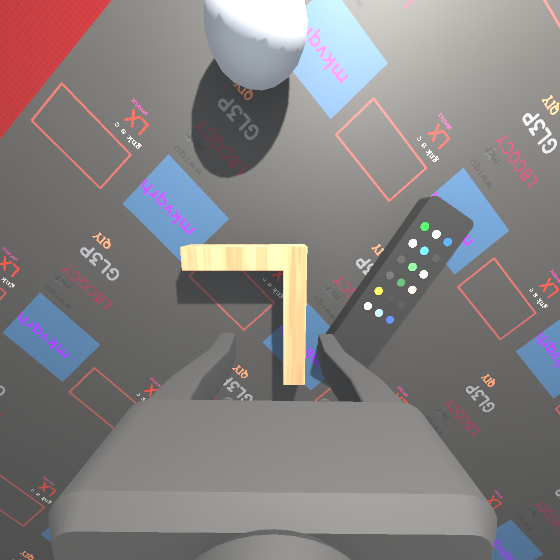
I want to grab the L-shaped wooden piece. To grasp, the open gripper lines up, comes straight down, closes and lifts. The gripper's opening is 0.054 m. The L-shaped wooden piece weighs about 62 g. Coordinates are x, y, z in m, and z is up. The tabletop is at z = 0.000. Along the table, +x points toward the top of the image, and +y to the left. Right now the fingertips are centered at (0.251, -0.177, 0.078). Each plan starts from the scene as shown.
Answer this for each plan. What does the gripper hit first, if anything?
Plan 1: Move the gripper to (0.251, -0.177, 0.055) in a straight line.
Nothing
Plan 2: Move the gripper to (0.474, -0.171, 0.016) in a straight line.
The ball
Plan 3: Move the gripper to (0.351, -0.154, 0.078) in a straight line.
Nothing
